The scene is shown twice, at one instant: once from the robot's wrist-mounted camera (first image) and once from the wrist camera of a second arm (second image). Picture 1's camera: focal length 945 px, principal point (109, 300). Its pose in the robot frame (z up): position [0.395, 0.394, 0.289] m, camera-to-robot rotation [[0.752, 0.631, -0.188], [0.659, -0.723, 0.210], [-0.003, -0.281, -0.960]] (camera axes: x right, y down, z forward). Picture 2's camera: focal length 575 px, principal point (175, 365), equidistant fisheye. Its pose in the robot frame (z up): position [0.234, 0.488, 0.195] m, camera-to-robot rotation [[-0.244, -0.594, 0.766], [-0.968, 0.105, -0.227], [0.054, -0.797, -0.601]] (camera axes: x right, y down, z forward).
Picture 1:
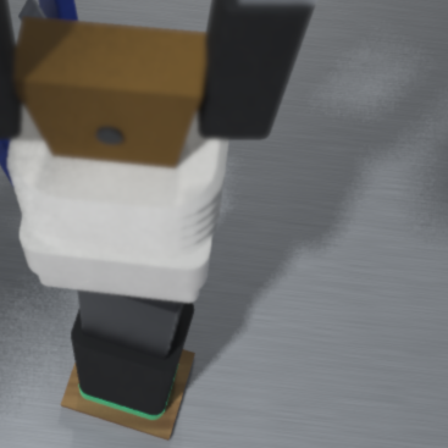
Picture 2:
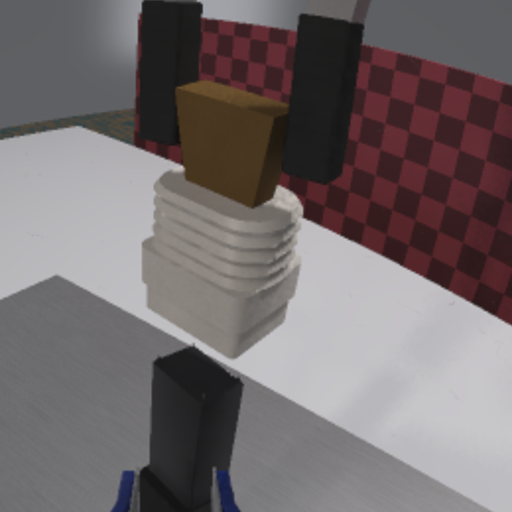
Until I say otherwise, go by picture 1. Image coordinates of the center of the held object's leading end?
(125, 239)

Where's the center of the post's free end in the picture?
(137, 261)

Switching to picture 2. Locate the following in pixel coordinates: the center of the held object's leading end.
(215, 313)

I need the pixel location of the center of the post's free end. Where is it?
(198, 367)

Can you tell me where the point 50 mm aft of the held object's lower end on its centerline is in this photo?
(233, 132)

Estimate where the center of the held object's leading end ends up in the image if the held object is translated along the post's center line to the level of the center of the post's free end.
(209, 368)

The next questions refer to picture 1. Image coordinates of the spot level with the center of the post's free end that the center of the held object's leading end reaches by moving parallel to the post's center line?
(124, 269)

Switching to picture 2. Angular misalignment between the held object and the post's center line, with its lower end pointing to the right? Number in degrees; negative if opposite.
0.1

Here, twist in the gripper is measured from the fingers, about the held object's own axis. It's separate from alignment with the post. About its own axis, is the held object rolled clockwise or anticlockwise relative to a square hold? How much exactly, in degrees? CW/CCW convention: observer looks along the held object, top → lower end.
clockwise, 8.4°

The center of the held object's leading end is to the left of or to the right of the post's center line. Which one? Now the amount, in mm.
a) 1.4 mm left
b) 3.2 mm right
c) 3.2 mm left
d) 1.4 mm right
b

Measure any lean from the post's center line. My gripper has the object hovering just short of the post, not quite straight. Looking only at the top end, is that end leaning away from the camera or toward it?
Toward the camera.

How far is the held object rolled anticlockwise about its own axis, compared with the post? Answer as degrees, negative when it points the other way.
9.6

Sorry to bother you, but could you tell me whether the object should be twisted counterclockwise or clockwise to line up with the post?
Clockwise
